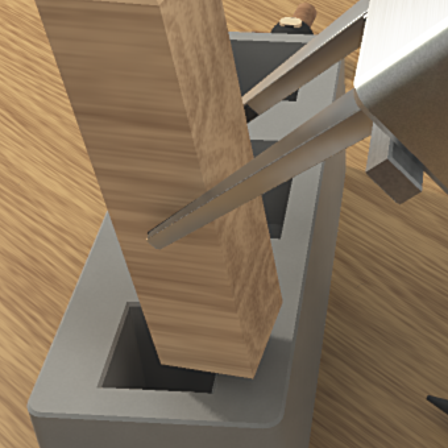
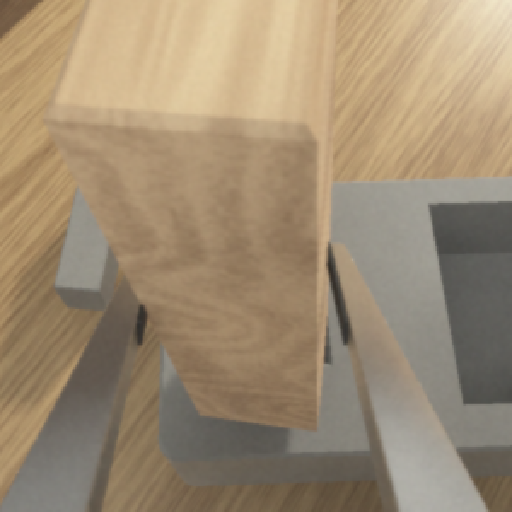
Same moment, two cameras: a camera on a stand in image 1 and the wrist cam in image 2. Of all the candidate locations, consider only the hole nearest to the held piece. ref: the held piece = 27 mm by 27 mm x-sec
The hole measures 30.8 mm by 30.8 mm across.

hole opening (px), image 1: (168, 345)
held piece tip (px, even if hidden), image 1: (224, 334)
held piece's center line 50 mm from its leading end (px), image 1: (191, 212)
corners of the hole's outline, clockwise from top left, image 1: (129, 303), (230, 308), (211, 390), (100, 385)
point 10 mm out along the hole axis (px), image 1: (164, 321)
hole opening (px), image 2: (263, 302)
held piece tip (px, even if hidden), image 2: (265, 364)
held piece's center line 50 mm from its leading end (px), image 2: (250, 285)
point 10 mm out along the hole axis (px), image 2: (264, 290)
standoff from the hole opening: 6 mm
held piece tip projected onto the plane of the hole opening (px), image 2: (265, 370)
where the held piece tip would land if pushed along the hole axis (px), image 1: (225, 349)
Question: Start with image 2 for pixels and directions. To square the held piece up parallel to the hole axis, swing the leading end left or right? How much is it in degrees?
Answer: left, 4.6°
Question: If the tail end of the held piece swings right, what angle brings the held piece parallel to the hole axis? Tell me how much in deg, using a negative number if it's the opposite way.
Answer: 4.6
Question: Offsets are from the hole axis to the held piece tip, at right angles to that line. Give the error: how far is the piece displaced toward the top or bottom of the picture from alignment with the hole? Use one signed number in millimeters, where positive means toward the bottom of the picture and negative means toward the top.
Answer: +17 mm
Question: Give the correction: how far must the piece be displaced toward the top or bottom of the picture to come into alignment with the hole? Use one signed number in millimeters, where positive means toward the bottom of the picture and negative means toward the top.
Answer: -17 mm
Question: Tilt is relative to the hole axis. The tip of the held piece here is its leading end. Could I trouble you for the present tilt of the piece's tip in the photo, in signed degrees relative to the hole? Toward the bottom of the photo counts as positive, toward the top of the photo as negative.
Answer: +4.0°
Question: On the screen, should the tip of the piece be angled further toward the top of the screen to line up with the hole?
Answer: Yes
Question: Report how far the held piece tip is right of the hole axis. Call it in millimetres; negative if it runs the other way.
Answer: 0
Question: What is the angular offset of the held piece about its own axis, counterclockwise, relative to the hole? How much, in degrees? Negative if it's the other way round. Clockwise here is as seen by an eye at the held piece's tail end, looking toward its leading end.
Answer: -10.0
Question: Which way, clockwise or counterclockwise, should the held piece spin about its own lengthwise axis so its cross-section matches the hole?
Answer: counterclockwise
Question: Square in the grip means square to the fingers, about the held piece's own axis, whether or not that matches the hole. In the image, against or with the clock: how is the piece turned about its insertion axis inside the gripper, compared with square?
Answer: with the clock
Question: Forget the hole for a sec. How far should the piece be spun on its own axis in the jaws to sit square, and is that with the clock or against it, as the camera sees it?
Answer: 8.5 degrees against the clock
